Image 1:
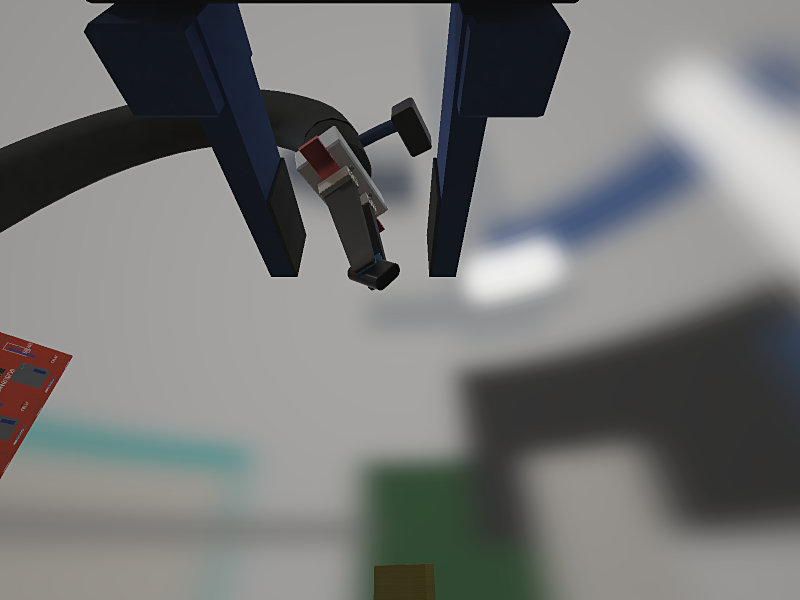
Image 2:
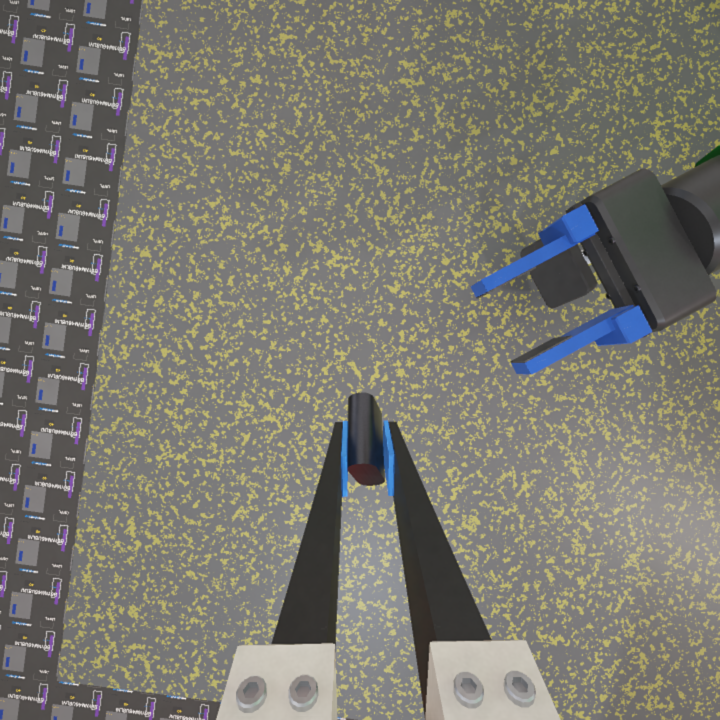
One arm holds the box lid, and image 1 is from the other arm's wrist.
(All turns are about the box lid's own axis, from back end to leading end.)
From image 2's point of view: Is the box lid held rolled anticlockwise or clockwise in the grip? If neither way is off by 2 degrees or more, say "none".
Anticlockwise

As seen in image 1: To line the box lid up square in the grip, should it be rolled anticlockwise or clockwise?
Anticlockwise

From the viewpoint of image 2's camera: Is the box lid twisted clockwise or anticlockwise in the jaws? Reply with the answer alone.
Anticlockwise
